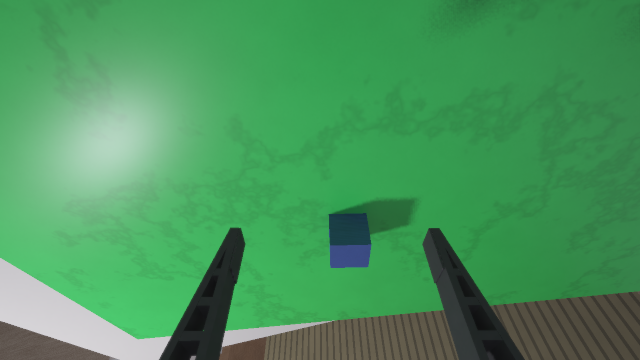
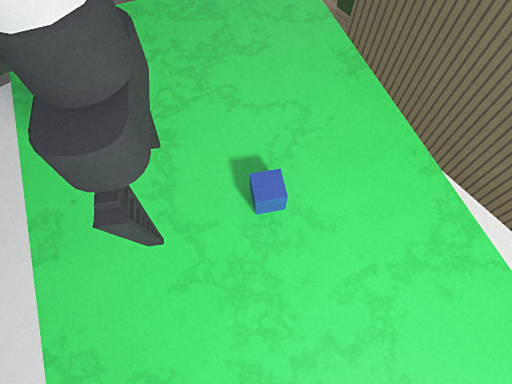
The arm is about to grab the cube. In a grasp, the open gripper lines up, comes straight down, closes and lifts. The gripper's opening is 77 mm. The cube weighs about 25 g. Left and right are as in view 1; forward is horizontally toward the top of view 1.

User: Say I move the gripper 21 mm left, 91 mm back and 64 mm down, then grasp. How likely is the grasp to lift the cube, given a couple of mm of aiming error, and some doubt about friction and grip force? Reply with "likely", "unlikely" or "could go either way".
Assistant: unlikely
